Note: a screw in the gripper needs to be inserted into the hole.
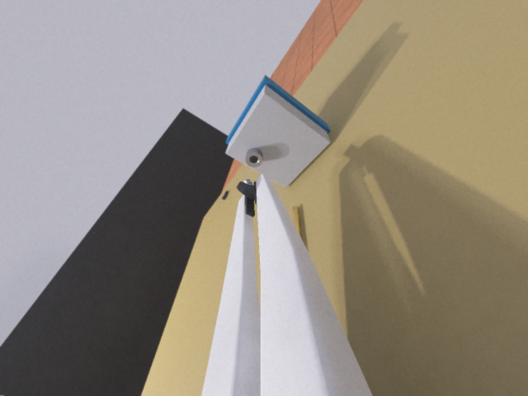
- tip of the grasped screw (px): (247, 182)
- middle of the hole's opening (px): (253, 160)
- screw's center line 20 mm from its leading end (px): (253, 194)
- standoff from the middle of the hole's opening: 32 mm
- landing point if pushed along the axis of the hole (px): (251, 158)
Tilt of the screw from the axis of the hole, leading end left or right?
left
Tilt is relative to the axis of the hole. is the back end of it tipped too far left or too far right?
right
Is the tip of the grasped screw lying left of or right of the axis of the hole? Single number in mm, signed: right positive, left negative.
-2
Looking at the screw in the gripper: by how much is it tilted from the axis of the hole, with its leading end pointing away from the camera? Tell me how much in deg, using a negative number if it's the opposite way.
19
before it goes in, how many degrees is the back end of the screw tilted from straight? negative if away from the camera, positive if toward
+19°
